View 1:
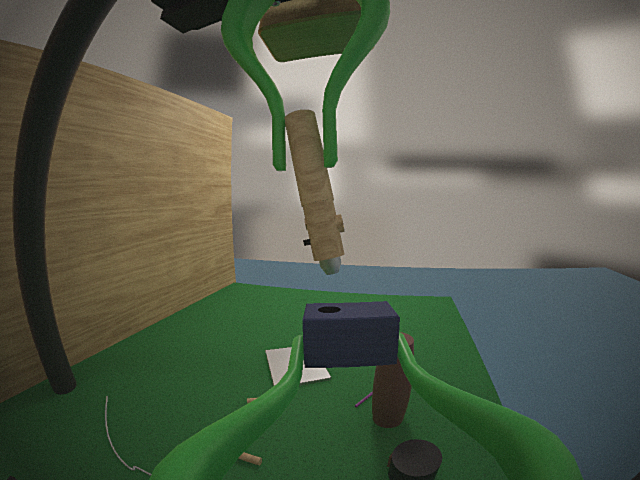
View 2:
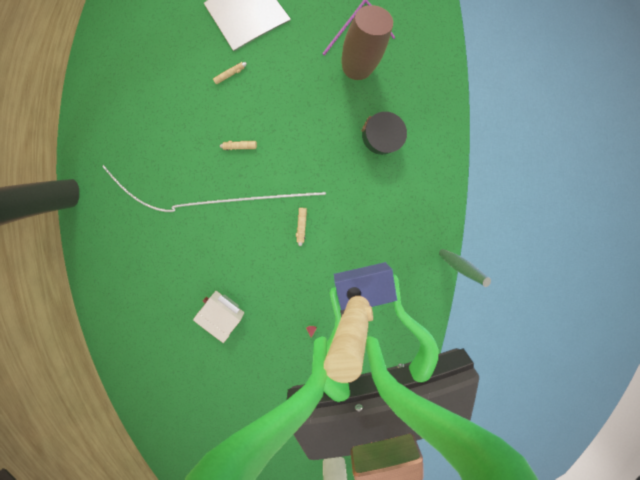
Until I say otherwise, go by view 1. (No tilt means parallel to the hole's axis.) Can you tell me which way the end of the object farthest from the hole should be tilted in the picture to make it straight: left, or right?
Right
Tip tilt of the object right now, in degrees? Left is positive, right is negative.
-11°
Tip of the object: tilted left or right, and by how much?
Right by 11°
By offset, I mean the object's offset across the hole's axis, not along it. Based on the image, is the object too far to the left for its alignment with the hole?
No
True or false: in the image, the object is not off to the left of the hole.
True
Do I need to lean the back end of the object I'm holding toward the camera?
Yes.
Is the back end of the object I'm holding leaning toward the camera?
No.
